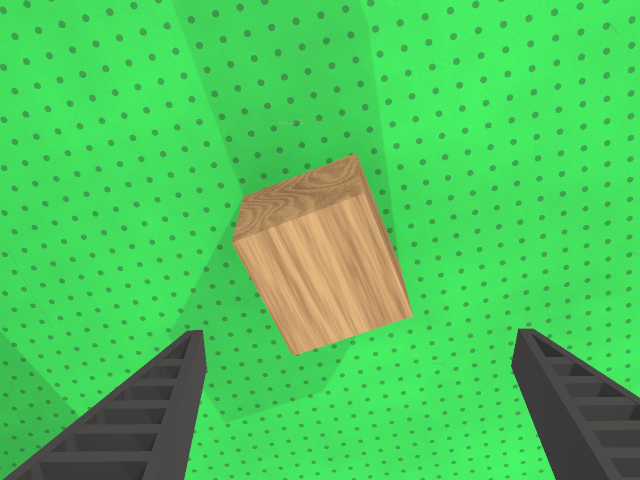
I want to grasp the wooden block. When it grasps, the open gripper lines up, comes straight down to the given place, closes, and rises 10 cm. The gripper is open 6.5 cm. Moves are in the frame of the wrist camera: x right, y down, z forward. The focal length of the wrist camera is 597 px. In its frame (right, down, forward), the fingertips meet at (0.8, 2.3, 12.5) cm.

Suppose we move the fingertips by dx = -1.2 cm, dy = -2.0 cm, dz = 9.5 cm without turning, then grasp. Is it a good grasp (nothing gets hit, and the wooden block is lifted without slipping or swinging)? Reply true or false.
true

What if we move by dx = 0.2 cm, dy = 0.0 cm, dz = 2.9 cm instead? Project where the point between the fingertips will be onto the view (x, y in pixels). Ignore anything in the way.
(361, 328)

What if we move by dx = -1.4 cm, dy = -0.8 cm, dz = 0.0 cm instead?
(295, 308)
